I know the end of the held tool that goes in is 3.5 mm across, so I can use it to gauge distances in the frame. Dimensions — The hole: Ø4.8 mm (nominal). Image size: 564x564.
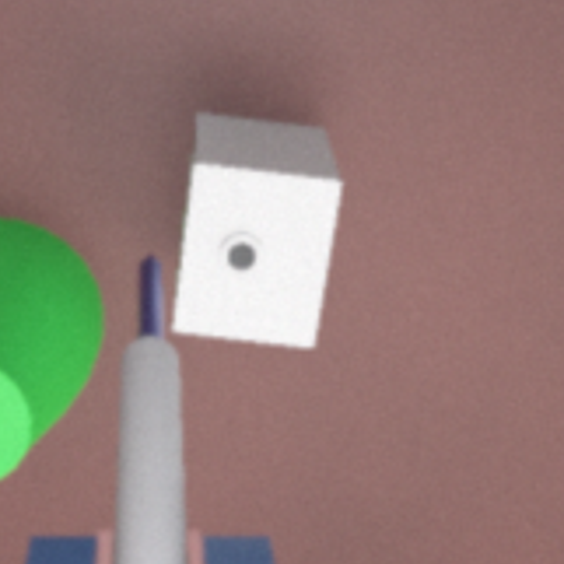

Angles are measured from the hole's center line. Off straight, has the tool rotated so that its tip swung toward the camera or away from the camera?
Toward the camera

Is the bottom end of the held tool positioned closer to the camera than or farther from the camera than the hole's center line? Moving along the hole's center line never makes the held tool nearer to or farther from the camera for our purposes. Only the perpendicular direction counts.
Closer

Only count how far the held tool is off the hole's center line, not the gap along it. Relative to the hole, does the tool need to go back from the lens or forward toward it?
Back from the lens, 3 mm.
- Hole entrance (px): [241, 257]

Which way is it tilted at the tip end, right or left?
left
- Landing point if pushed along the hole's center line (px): [152, 236]
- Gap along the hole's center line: 10 mm

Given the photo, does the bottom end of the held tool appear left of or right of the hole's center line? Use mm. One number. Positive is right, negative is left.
-14

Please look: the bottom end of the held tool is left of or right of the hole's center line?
Left
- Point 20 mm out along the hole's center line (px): [244, 297]
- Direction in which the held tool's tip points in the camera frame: [0.00, -0.49, 0.87]
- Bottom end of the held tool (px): [150, 255]
